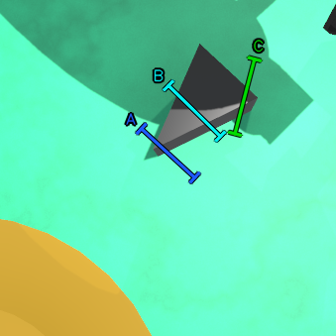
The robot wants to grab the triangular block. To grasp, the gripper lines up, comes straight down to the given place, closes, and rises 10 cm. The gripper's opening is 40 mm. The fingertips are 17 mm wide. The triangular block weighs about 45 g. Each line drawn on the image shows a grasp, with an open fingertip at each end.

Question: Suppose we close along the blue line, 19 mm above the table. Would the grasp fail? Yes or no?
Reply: No
